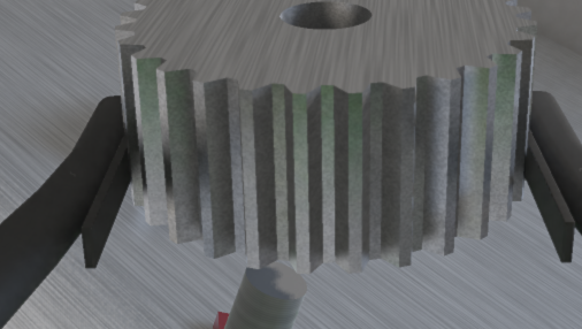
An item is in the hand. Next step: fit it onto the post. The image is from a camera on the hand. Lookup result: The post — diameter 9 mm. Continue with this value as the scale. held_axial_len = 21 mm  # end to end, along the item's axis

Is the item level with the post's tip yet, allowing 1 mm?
No

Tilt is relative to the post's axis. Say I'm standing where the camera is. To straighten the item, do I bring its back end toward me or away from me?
Away

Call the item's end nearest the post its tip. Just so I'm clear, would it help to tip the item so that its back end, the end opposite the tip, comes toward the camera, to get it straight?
No

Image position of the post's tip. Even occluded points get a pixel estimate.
(276, 279)

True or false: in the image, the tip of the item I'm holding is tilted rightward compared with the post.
True

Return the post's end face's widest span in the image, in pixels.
65

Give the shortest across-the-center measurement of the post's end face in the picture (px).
34

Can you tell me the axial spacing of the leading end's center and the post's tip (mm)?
18

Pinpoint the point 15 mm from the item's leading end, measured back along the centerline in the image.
(326, 61)

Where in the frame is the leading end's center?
(327, 165)

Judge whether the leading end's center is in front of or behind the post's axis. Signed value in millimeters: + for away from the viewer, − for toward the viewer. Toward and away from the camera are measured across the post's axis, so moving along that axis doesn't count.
1

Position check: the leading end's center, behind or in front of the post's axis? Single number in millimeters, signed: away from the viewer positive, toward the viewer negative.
1

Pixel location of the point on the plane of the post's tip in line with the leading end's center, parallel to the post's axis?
(285, 277)

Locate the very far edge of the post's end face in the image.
(282, 263)
